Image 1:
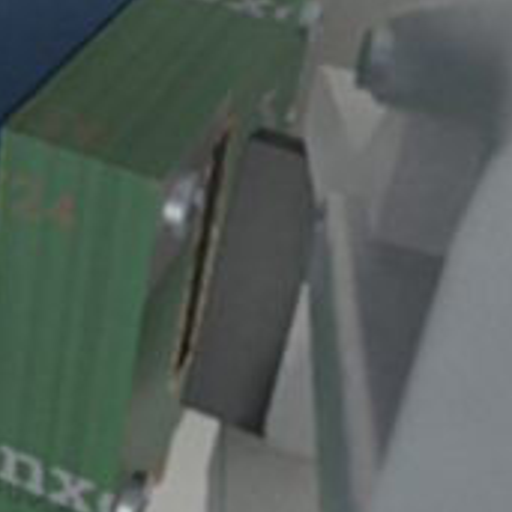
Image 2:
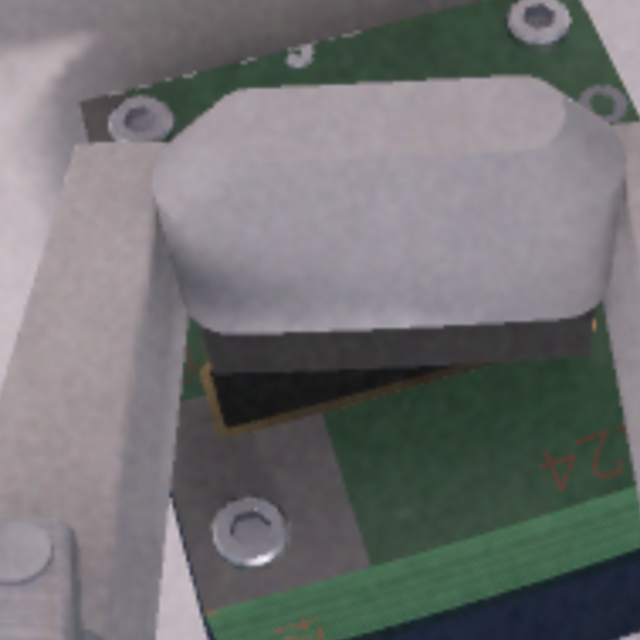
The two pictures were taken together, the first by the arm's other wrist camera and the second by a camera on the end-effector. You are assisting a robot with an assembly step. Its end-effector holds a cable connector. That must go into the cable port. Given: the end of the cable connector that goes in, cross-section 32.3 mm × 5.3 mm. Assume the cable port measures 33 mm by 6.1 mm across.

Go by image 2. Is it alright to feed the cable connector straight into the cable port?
Not yet. Turn the cable connector 15° counterclockwise, as seen from its tail end. Then push it straight in.
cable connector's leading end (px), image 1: (218,265)
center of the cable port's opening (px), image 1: (201,257)
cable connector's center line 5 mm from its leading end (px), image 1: (260,280)
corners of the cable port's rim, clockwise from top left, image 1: (232,121), (190,351), (171,385), (213,148)
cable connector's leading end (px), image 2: (400,341)
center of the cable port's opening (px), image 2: (399,350)
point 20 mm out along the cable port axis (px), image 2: (391,230)
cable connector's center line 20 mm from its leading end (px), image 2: (391,218)
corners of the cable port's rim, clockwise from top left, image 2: (209,370), (564,271), (588,326), (225,429)
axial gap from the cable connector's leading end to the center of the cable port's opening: 0.0022 m
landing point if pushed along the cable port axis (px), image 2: (400,353)
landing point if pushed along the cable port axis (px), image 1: (200,259)
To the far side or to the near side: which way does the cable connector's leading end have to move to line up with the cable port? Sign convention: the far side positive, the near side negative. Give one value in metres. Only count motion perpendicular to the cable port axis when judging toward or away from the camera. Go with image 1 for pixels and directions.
+0.0002
